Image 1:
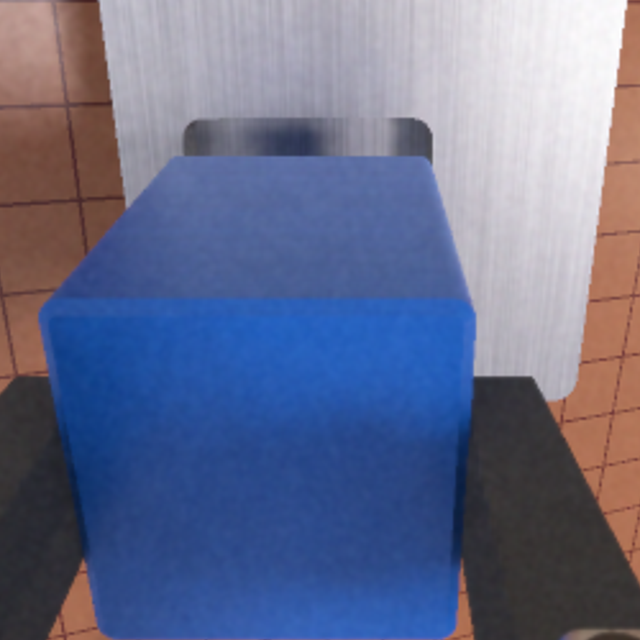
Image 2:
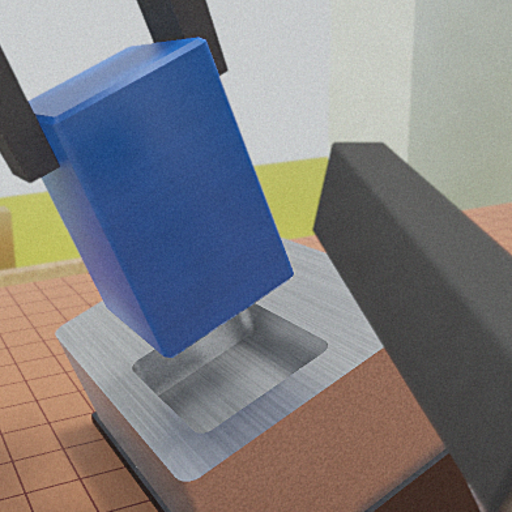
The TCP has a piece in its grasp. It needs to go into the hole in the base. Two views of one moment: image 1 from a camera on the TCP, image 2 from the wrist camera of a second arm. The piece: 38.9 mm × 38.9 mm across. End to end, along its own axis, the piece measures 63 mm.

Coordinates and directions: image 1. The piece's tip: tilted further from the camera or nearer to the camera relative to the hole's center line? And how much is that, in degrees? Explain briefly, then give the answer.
If it were straight, the piece would be seen about 19° from end-on
It's seen about 19° from end-on
Its back end leans 19 - 19 = 0°
=> 0 degrees
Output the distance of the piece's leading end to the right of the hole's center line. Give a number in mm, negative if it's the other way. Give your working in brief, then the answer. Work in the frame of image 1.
Tip at (303, 283), hole at (311, 244)
Gap along the axis ≈ 21.4 mm
Pushed straight in, it lands at (309, 243)
Its miss has a component of 1.6 px to the left
Scale that way ≈ 5.67 px/mm
Offset = 1.6 / 5.67 = 0.3 mm
=> -0.3
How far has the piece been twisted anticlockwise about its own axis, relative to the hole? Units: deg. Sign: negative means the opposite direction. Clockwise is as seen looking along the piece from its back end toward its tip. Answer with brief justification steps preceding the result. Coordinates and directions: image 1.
Across its tip, its midline runs from (187, 283) to (420, 283)
Matched to the hole, that would run from (187, 283) to (420, 283)
So it's rolled about 0°
=> 0
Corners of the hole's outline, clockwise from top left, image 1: (180, 118), (433, 117), (425, 353), (203, 354)
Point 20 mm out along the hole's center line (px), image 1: (306, 280)
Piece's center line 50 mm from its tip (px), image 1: (278, 431)
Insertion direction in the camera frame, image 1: [-0.01, -0.51, 0.86]
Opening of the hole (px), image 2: (222, 356)
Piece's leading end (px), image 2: (194, 294)
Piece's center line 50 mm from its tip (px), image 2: (119, 127)
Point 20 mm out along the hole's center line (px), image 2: (197, 298)
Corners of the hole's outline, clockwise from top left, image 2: (128, 366), (239, 294), (334, 345), (200, 437)
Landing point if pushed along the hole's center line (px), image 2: (221, 357)
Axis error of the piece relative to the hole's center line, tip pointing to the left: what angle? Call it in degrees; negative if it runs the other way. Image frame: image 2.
-1
